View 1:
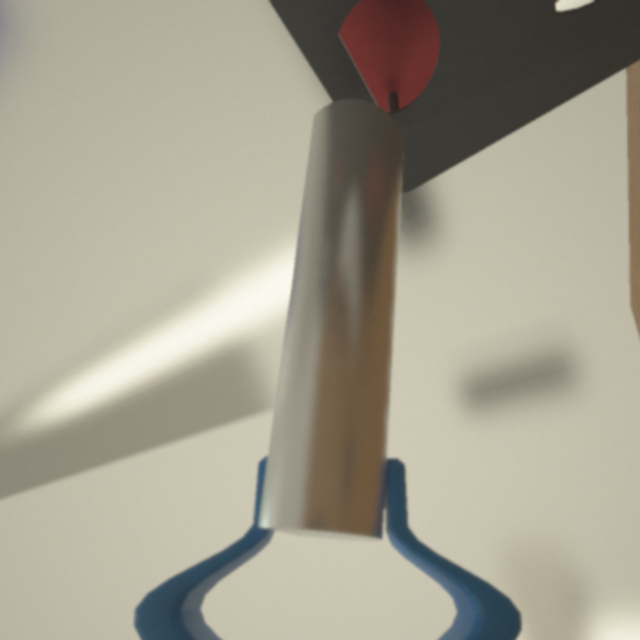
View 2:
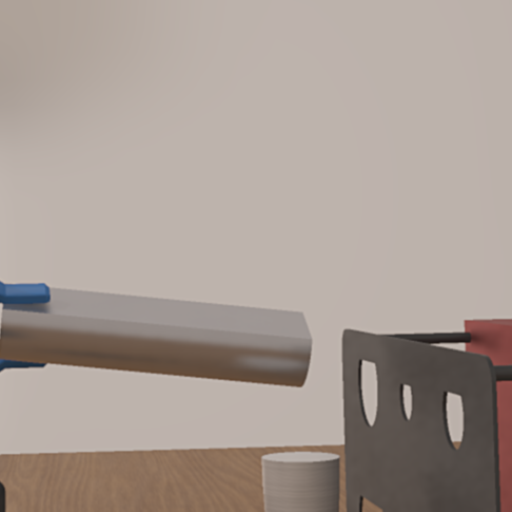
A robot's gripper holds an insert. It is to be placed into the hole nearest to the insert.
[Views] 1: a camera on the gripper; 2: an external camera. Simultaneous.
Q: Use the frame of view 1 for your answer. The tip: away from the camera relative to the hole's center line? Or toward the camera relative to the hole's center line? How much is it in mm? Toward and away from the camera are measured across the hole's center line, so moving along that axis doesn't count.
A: away, 11.1 mm

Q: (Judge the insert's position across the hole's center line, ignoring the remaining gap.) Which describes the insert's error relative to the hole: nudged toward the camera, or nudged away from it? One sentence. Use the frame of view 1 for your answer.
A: It's nudged away from the camera.

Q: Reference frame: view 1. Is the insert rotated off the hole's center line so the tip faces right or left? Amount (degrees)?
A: right, 6°

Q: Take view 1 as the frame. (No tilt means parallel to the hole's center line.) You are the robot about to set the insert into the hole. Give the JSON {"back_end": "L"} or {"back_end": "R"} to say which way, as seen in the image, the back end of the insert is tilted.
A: {"back_end": "L"}

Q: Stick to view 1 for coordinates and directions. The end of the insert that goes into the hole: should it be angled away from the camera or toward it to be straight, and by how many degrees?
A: Away from the camera, 3°

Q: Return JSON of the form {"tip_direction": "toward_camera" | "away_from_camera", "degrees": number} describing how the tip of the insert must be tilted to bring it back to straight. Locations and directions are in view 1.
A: {"tip_direction": "away_from_camera", "degrees": 3}

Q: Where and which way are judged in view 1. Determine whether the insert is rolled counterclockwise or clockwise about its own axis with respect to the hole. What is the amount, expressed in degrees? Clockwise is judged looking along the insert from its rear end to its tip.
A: clockwise, 22°
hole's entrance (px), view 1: (386, 59)
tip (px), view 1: (353, 152)
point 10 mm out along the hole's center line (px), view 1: (388, 79)
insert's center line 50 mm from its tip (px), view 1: (340, 279)
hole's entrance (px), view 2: (367, 385)
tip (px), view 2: (303, 346)
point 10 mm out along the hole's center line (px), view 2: (343, 385)
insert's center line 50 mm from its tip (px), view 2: (185, 335)
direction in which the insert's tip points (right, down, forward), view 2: [0.99, 0.10, 0.07]
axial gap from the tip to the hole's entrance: 25.6 mm
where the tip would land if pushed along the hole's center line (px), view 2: (364, 345)
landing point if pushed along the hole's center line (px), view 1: (351, 102)
